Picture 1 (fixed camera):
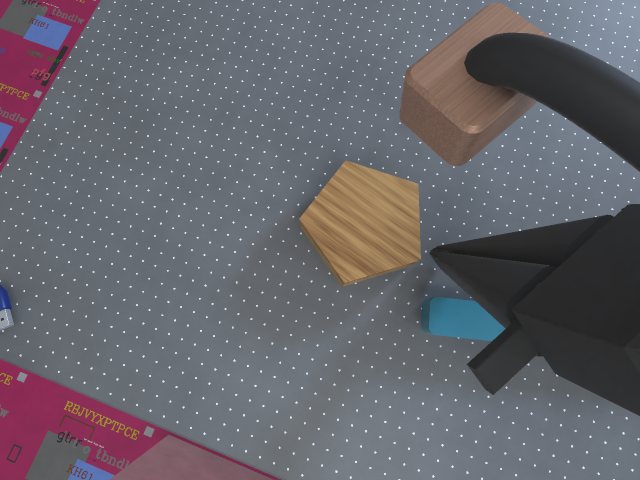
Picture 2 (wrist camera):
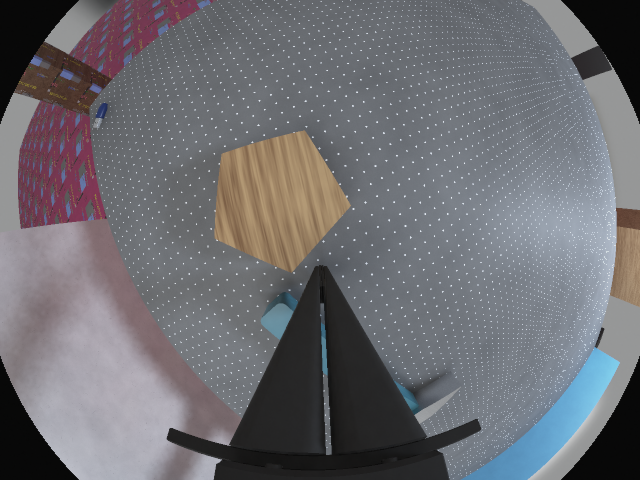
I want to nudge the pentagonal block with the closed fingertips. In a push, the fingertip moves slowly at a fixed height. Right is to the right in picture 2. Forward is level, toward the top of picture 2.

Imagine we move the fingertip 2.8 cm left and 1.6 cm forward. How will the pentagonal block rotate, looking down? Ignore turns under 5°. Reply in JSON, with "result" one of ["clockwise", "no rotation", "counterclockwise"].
{"result": "clockwise"}

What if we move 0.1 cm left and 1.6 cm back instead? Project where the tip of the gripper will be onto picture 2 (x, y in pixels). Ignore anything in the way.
(318, 294)

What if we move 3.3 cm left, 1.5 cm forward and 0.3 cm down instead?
(274, 252)

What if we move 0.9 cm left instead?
(308, 273)
